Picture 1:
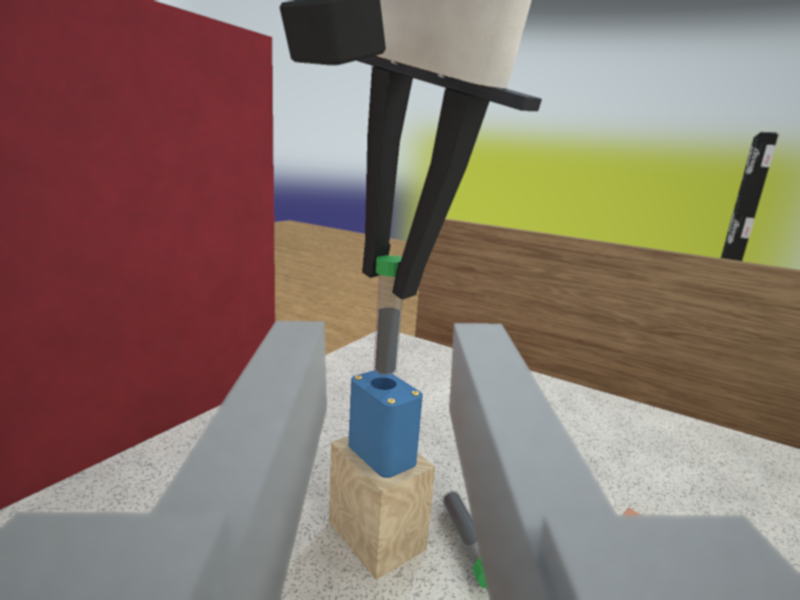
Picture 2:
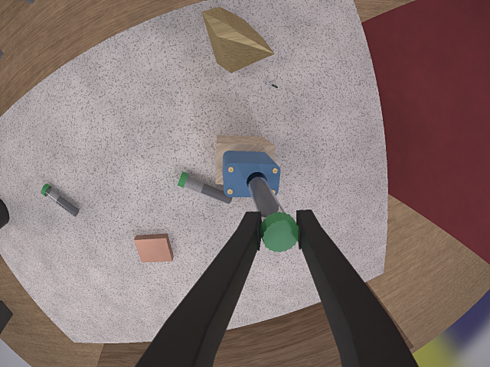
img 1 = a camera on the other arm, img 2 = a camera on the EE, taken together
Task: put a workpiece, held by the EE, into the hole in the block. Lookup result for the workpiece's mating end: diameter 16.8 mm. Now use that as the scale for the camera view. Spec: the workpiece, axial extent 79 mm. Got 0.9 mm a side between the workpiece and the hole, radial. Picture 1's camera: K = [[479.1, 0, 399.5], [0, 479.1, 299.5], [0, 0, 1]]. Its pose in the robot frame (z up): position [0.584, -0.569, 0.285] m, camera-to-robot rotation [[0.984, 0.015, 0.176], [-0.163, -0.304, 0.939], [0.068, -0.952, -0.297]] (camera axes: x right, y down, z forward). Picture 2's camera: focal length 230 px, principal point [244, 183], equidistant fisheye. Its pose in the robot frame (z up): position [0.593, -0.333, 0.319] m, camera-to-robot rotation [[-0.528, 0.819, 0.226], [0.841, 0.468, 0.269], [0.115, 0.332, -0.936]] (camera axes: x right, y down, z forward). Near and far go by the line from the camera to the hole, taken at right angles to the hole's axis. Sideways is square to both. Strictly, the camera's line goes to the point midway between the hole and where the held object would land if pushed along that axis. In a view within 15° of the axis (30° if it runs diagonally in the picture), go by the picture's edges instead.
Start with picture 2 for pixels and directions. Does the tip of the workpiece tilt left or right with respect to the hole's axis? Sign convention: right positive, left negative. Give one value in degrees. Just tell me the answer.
0
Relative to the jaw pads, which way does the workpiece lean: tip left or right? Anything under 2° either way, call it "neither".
Left
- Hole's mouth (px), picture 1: [383, 383]
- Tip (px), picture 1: [385, 370]
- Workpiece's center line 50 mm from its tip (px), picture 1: [390, 302]
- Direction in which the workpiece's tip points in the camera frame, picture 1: [-0.07, 0.95, 0.30]
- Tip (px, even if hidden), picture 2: [257, 185]
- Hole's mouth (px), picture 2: [256, 181]
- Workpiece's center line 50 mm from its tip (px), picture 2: [270, 212]
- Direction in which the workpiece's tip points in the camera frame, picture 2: [-0.11, -0.34, 0.94]
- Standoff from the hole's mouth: 10 mm
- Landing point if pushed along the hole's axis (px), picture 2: [256, 182]
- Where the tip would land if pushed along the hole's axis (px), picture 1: [384, 383]
